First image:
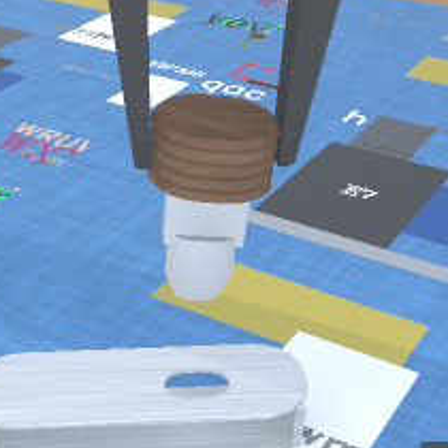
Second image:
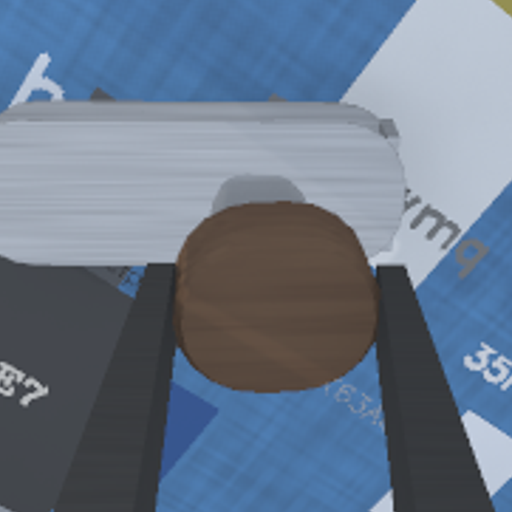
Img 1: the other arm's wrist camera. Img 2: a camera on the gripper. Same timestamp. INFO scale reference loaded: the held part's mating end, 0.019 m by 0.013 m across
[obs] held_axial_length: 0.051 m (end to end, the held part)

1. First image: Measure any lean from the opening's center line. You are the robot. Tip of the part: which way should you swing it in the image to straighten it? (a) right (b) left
a
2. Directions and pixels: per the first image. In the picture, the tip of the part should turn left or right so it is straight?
right
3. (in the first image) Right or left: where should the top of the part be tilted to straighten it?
left
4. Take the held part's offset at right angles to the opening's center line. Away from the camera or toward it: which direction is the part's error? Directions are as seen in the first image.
Away from the camera.
